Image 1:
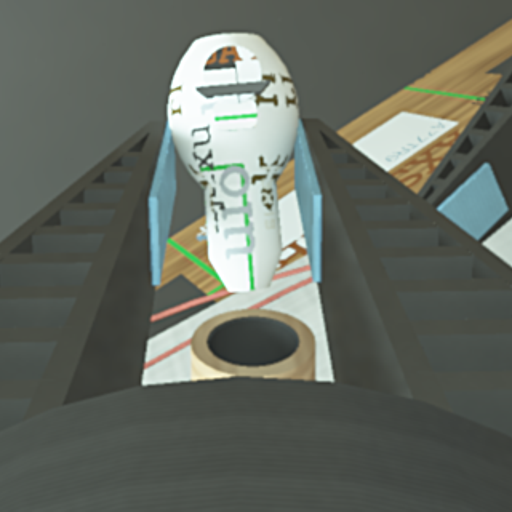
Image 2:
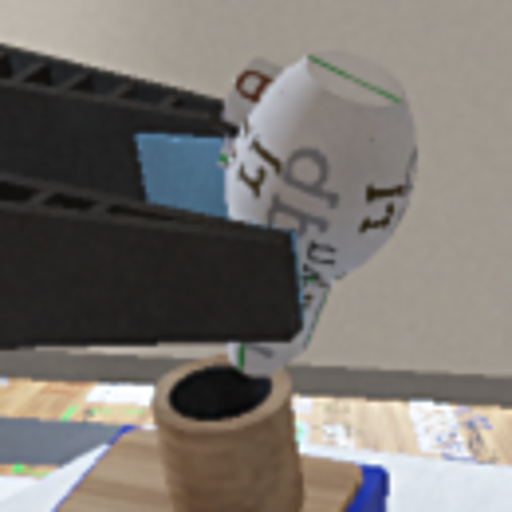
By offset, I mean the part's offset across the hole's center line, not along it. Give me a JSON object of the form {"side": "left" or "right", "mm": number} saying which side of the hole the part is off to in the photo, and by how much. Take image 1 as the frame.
{"side": "left", "mm": 0.7}

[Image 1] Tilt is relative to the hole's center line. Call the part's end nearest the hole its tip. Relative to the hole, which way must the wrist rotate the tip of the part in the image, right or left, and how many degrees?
Left, 5 degrees

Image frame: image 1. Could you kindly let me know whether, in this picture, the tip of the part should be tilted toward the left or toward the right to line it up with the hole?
The tip should be tilted toward the left.

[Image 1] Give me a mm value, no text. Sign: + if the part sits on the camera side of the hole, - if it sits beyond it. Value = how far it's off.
-7.4

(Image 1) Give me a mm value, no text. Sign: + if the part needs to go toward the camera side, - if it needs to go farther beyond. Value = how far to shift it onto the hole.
7.4

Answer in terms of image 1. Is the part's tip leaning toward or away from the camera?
It's leaning toward the camera.

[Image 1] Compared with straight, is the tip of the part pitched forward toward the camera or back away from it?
The tip is pitched forward toward the camera.
